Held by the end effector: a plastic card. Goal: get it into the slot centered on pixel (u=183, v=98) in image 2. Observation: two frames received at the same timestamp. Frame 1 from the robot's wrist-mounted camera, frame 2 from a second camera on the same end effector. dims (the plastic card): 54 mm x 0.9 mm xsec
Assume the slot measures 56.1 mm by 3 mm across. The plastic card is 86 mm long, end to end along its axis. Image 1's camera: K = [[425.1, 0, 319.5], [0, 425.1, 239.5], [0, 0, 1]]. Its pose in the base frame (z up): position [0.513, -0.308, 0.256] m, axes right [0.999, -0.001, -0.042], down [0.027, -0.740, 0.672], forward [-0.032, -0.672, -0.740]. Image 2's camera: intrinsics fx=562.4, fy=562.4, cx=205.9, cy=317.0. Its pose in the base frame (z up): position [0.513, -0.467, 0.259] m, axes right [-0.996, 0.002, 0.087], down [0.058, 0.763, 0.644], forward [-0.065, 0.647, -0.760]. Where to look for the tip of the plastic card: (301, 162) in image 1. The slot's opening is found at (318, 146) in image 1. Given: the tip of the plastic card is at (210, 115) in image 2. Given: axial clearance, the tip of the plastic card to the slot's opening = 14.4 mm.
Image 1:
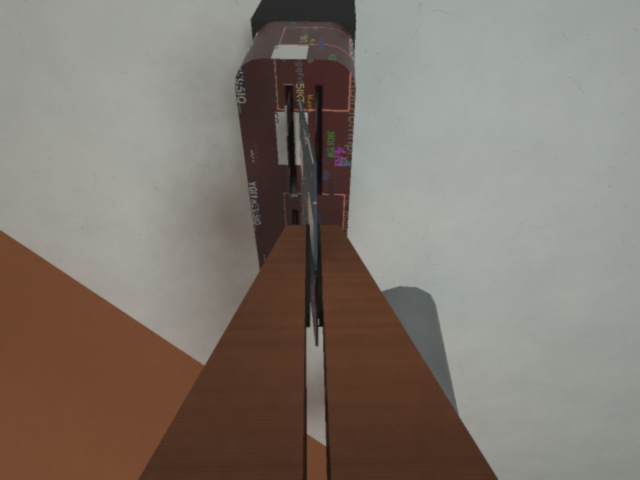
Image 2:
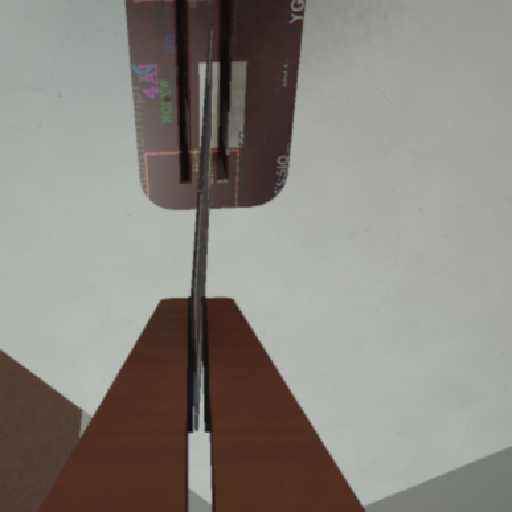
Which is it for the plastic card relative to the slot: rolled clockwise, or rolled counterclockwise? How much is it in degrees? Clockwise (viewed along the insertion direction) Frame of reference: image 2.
0°

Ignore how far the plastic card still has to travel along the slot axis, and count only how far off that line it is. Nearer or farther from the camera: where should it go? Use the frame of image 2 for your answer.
nearer

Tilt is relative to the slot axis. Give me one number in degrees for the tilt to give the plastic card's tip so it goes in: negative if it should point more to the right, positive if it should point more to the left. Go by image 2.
+10°

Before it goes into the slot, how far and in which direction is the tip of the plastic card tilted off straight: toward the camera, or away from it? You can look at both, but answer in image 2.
13° toward the camera

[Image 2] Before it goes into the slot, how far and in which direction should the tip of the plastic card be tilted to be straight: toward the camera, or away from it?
13° away from the camera
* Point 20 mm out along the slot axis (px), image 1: (316, 170)
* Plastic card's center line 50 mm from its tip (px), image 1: (307, 209)
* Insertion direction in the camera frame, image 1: [0.04, -0.67, 0.74]
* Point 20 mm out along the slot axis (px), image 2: (187, 123)
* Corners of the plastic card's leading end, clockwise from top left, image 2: (209, 27), (212, 27), (210, 184), (208, 184)
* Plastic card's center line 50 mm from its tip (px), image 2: (202, 243)
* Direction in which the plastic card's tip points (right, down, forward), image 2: [0.04, -0.81, 0.58]
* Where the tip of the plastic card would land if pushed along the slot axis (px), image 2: (205, 98)
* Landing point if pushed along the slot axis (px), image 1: (303, 145)

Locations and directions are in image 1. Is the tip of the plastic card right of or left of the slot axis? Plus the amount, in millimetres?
Left, 7 mm

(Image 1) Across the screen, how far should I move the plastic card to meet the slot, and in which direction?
7 mm to the right
